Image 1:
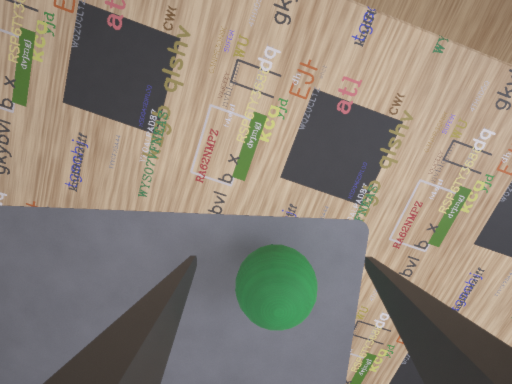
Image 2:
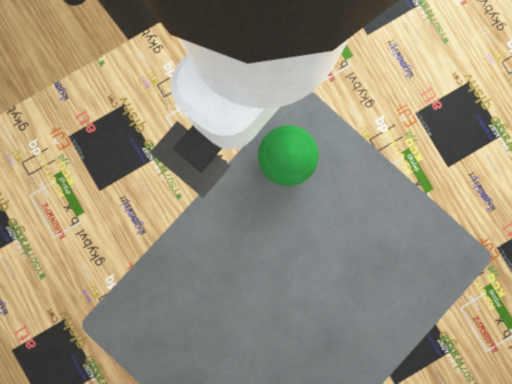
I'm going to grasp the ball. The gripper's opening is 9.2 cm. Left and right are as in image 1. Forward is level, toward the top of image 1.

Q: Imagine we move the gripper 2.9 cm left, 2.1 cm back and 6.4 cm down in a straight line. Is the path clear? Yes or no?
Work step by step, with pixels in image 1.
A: Path of the gripper's tip: (280, 260) to (236, 243)
Height above the table: 5.6 cm to -0.8 cm
After 5.5 cm, a finger hits the ball at (313, 270).
Answer: No
